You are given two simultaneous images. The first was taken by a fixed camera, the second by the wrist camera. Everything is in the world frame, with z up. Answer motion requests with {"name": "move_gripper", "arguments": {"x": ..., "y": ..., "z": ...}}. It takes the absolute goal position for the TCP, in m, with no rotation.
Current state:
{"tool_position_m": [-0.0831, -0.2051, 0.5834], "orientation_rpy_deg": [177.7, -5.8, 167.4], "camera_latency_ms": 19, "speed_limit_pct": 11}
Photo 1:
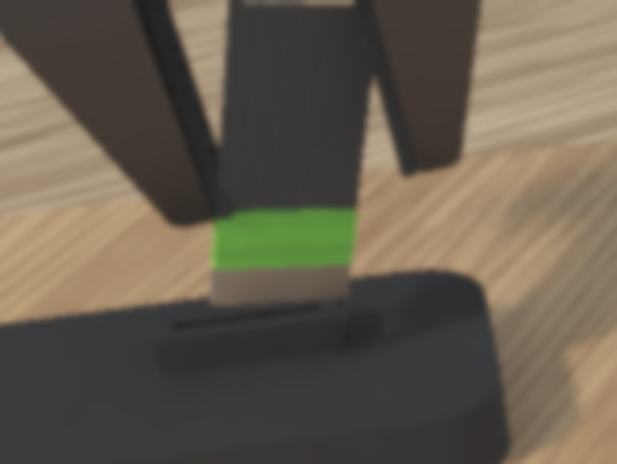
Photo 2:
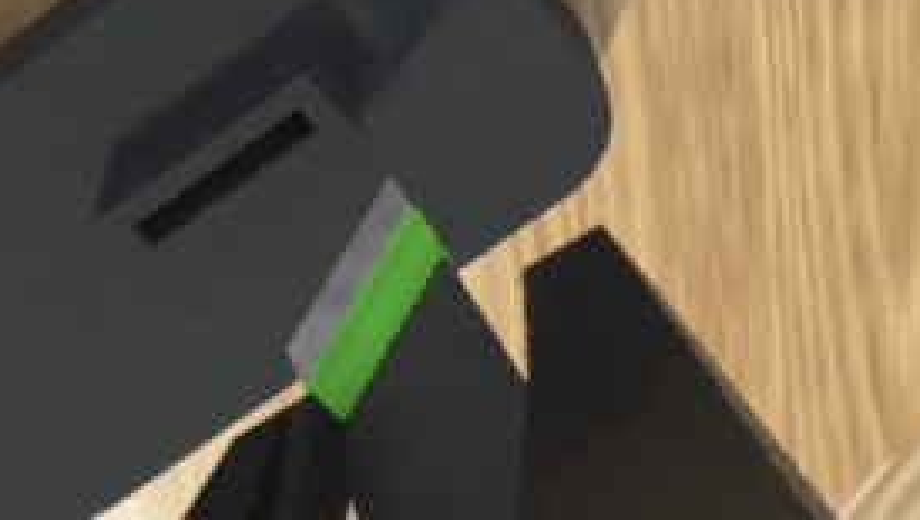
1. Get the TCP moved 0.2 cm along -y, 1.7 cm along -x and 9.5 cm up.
{"name": "move_gripper", "arguments": {"x": -0.1001, "y": -0.2071, "z": 0.6784}}
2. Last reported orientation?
[177.7, -5.8, 167.4]
